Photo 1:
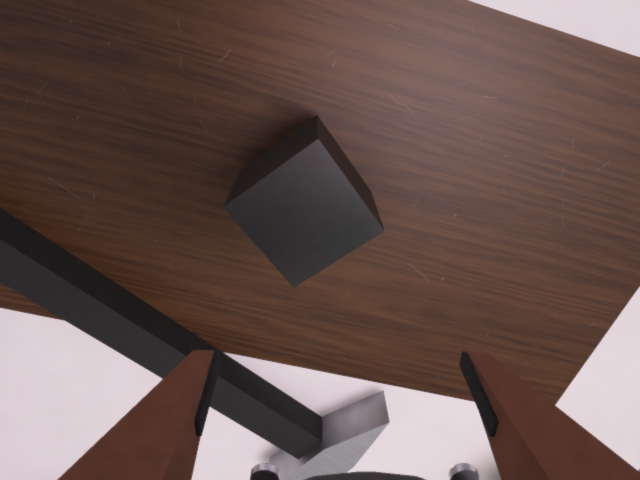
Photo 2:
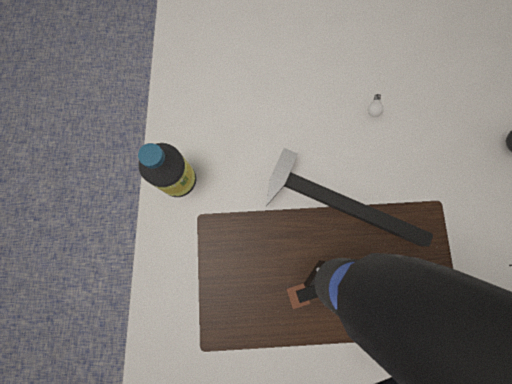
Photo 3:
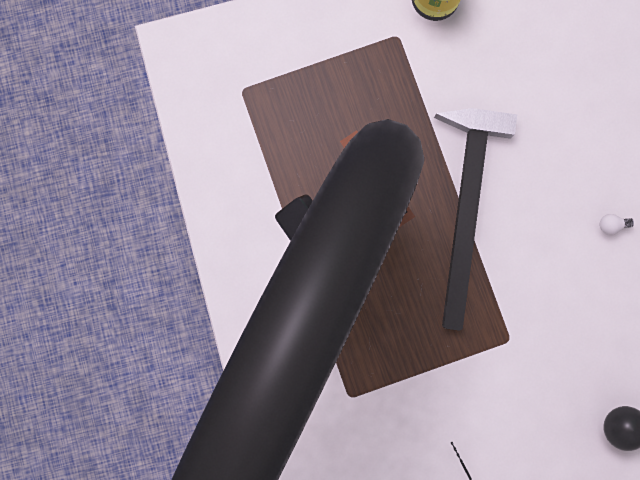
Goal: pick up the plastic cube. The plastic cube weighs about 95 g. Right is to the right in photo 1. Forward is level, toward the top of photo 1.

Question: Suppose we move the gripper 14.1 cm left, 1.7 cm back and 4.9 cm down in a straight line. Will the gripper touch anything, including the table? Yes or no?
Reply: No
